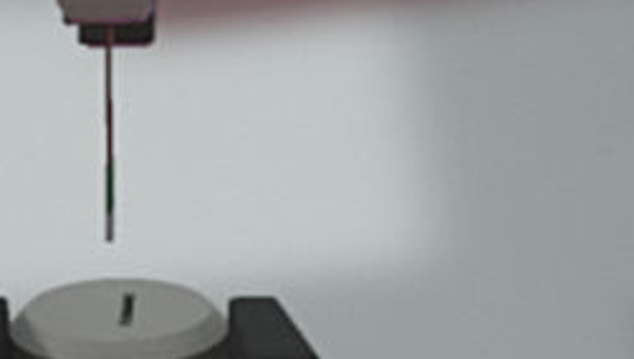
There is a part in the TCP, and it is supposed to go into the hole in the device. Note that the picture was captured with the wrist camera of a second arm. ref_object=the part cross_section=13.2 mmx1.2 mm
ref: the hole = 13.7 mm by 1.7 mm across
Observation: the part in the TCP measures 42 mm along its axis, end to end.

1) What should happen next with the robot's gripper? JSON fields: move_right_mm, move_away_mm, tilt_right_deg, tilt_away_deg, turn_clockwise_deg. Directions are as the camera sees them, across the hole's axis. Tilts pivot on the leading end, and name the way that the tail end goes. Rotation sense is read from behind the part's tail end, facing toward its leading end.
{"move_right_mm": 2.2, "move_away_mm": -4.1, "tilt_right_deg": 0, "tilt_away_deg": -1, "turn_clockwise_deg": 3}
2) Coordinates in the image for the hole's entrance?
(127, 307)
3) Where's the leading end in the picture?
(110, 231)
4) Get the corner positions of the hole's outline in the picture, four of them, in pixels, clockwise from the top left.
(124, 292), (135, 292), (131, 324), (118, 324)
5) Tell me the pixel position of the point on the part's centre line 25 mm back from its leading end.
(109, 55)
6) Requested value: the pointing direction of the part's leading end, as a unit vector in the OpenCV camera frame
[0.00, 0.96, 0.27]
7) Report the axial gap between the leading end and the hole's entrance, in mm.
10.1 mm
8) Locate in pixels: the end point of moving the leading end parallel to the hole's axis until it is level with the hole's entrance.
(112, 298)
